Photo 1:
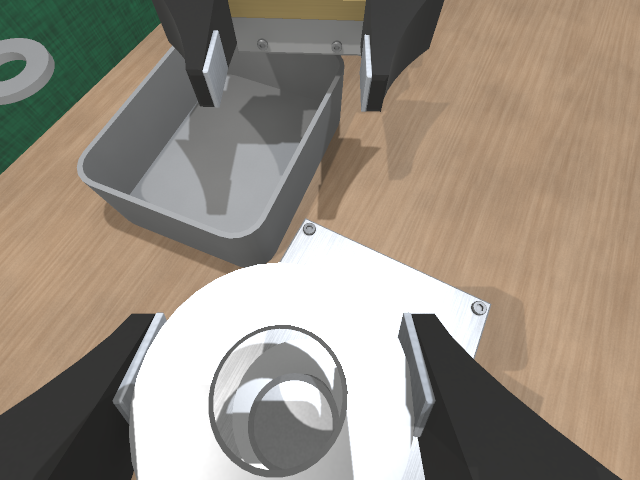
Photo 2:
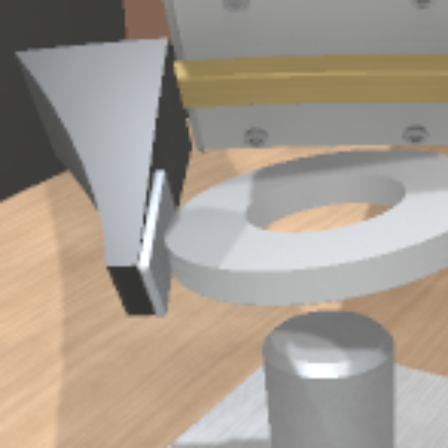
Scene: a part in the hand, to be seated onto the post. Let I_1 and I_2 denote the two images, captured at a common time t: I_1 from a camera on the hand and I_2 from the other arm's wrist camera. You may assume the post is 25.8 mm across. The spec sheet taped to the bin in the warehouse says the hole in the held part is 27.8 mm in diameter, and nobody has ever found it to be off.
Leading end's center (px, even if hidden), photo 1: (279, 394)
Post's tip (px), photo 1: (293, 423)
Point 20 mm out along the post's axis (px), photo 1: (287, 432)
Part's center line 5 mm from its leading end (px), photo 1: (279, 394)
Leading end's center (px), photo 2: (330, 232)
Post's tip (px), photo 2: (327, 335)
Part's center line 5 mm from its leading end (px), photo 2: (325, 205)
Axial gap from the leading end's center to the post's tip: 25 mm
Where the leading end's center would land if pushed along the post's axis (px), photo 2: (334, 355)
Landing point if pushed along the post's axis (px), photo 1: (288, 391)
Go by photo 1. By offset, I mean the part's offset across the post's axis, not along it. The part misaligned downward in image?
No
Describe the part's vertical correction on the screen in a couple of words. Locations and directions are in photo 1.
Move it down
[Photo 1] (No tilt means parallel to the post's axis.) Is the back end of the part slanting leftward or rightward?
It slants rightward.
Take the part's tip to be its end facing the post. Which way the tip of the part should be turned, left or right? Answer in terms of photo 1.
It should be turned to the right.
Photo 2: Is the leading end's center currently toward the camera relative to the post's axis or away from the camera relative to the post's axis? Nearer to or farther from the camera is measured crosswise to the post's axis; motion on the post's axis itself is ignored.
Toward
